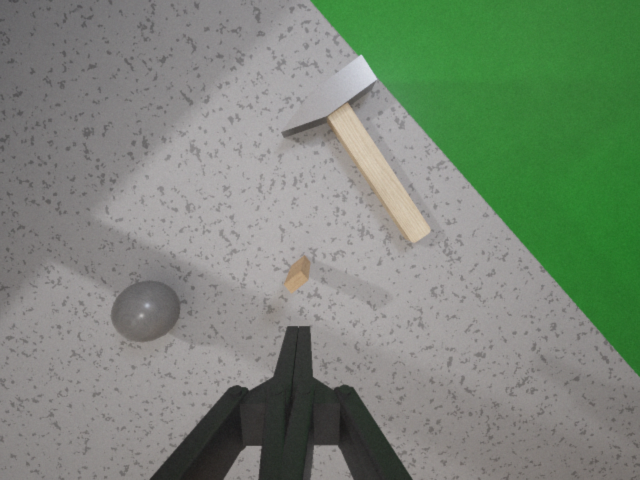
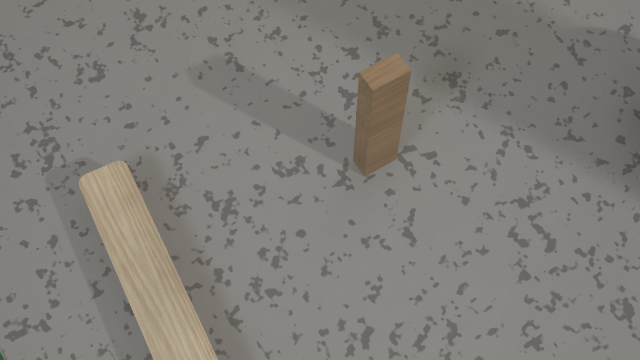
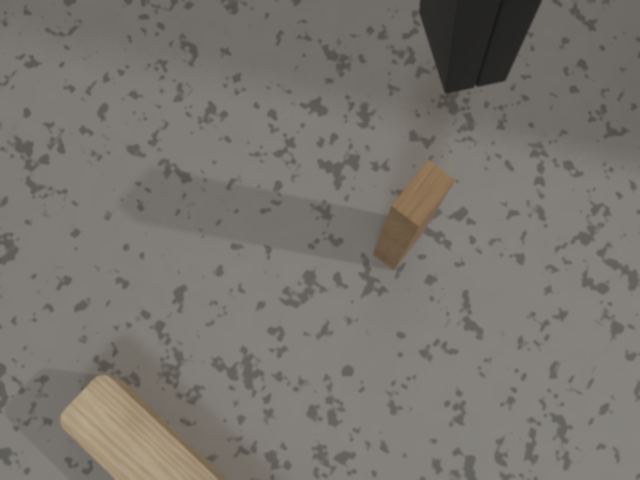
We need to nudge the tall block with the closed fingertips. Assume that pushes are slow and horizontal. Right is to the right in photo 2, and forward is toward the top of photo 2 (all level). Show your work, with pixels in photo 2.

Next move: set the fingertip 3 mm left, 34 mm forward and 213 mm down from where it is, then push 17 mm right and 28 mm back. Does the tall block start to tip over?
Center of mass: (379, 120)
Path: (349, 105) to (380, 147)
The push is 5 mm up, and the edge of the base is 7 mm past the center of mass.
Tipping takes table friction over about 1.4, and most tables have less.
Answer: No
